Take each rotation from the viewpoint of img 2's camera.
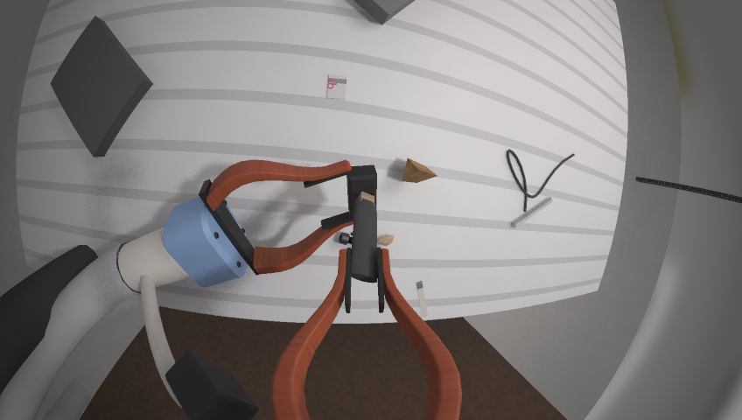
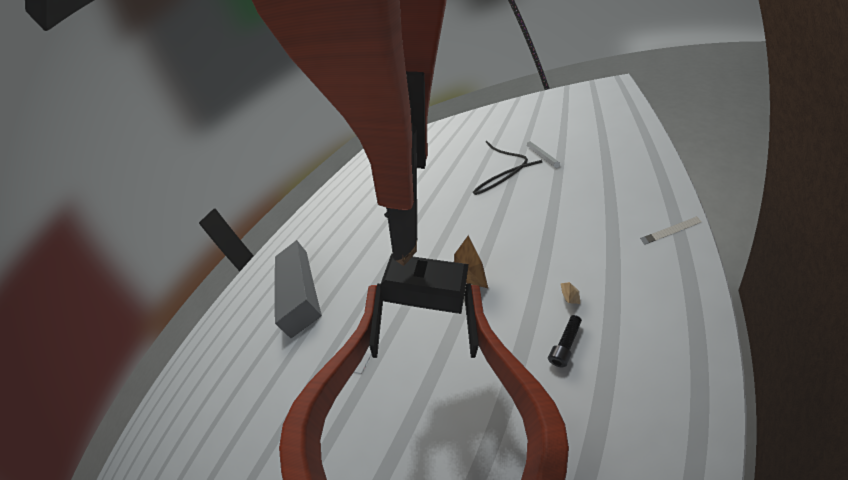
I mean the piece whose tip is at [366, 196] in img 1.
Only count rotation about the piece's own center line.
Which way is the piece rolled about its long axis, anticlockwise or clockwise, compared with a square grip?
clockwise
